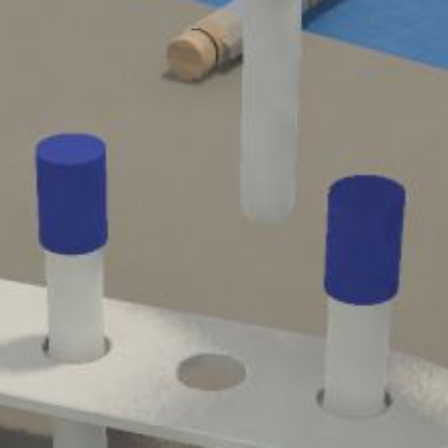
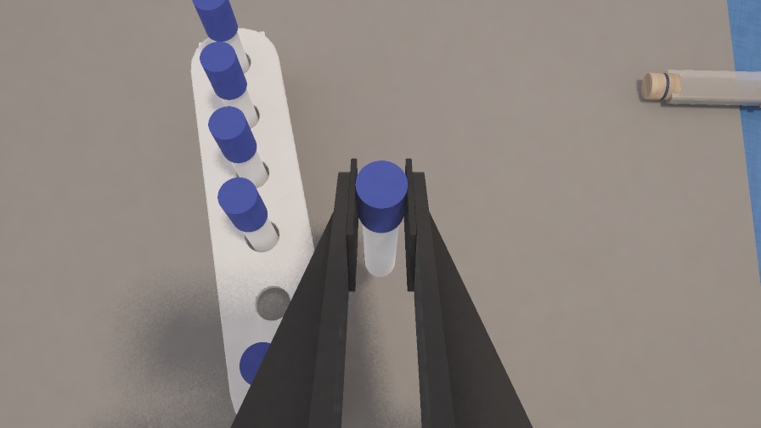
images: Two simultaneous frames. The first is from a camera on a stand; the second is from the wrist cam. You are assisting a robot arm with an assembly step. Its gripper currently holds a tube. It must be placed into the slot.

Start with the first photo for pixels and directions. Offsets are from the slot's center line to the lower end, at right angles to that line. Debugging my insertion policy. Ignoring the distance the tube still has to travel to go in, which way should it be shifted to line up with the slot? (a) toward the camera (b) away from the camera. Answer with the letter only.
a

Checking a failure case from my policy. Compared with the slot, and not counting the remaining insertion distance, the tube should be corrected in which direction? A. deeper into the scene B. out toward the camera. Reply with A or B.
B

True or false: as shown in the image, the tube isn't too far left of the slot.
True

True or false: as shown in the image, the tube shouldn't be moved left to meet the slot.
False
